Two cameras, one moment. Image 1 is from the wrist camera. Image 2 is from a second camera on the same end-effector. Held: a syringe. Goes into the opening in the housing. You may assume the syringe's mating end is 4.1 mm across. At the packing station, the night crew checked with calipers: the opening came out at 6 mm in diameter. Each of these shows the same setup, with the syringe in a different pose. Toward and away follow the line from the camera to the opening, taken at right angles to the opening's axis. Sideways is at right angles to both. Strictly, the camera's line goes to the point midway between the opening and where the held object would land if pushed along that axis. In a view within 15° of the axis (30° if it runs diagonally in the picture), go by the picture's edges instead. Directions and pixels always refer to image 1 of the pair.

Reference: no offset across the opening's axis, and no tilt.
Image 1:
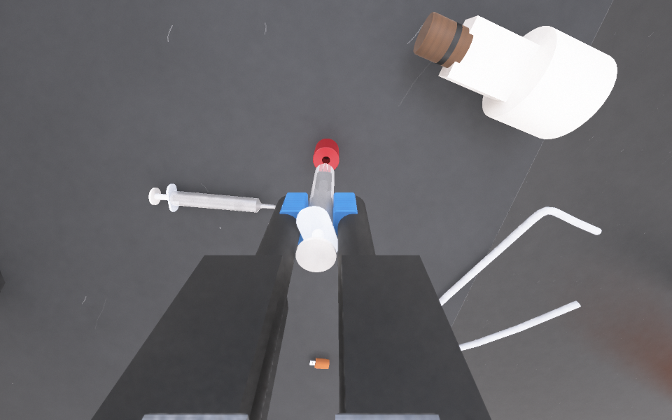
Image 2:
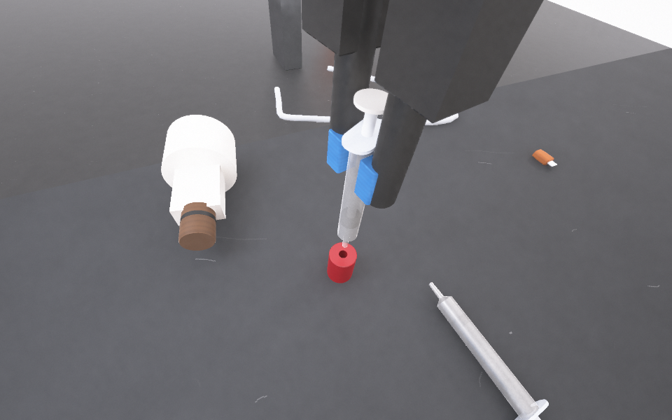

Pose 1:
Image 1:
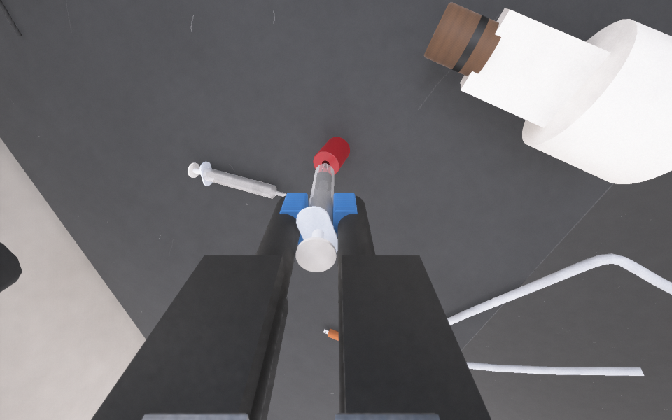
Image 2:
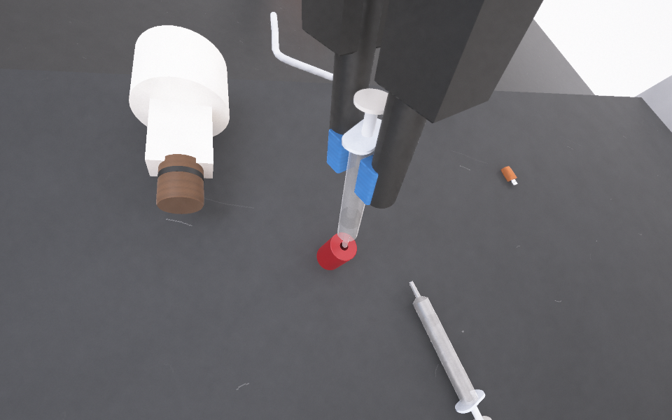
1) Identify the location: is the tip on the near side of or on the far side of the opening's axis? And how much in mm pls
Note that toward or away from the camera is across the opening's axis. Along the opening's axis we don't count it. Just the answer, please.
far side, 0.2 mm

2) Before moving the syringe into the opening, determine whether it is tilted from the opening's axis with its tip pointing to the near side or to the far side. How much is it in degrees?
far side, 19°

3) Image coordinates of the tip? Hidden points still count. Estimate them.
[325, 165]

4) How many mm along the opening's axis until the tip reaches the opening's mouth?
0.8 mm

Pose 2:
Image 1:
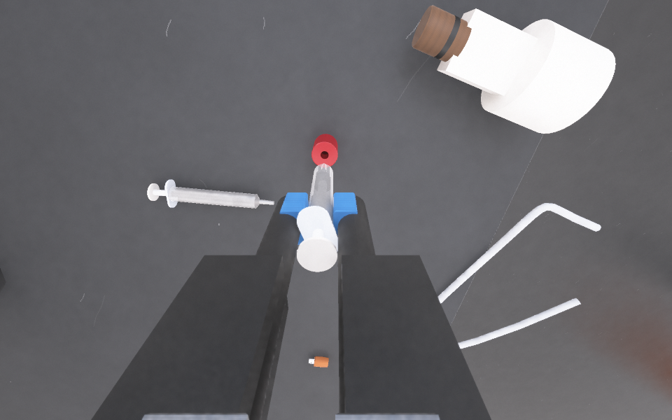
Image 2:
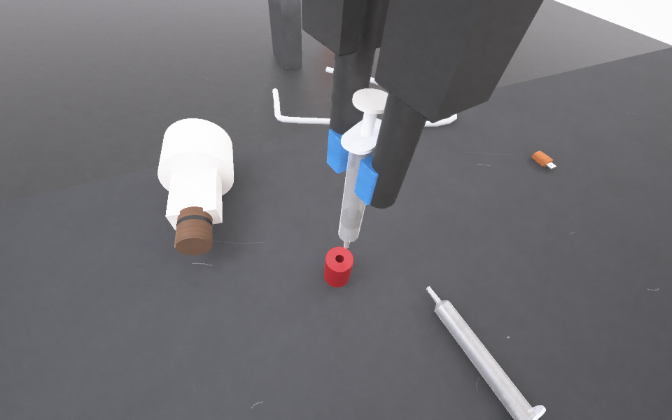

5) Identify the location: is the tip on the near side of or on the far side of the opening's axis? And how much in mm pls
far side, 3.7 mm

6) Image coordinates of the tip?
[324, 165]

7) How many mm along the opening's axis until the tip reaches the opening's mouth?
12.9 mm
